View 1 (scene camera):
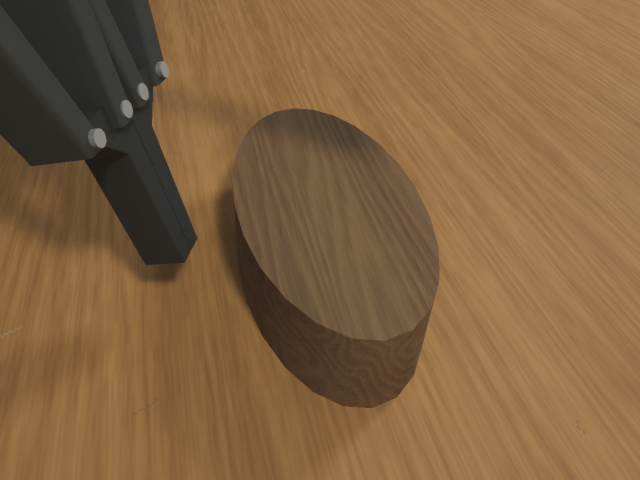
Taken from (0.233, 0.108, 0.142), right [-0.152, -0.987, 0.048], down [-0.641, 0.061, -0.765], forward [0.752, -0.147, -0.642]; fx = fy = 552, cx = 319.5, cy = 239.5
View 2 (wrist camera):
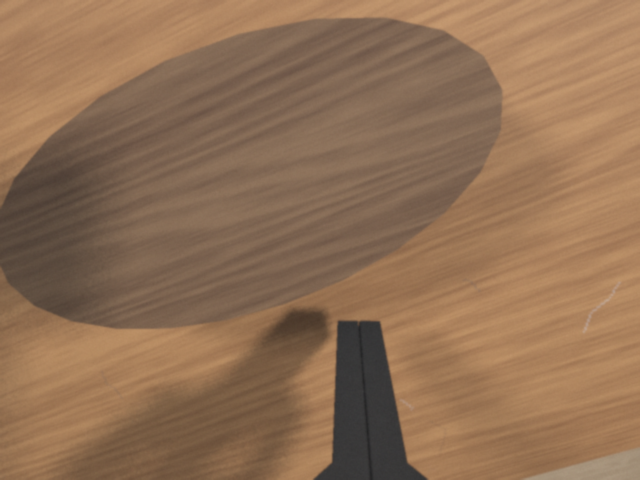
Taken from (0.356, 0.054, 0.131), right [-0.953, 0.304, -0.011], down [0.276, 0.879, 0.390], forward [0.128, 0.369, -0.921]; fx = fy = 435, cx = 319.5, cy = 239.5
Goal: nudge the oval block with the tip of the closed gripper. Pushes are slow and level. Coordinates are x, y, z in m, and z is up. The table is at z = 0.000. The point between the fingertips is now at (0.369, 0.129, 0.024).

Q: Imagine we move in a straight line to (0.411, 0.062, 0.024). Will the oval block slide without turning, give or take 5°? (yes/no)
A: no

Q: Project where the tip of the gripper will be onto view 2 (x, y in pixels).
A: (124, 163)

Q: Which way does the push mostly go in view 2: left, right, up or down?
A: left

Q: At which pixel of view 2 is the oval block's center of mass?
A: (242, 179)

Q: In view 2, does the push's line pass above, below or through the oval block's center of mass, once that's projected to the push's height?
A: Below it

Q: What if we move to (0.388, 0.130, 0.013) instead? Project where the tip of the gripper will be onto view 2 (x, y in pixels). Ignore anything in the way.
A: (300, 331)

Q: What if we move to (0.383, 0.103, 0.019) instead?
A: (285, 265)

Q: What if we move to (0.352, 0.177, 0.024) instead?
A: (446, 440)
